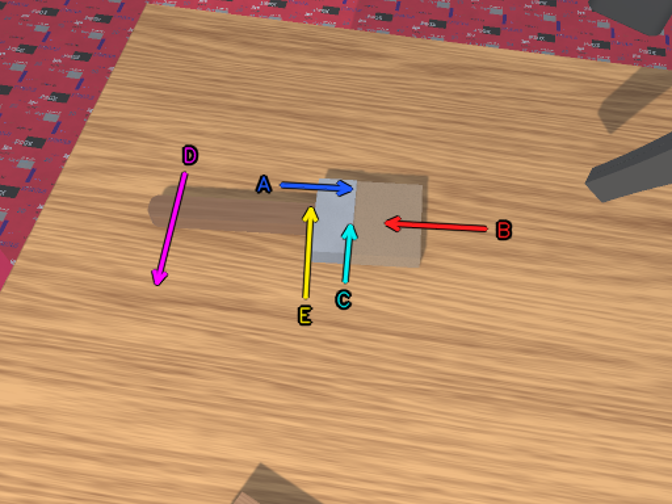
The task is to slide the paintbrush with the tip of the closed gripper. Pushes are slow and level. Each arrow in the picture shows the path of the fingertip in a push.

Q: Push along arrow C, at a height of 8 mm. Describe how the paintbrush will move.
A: It slides, and turns counterclockwise by about 15° (seen from above).
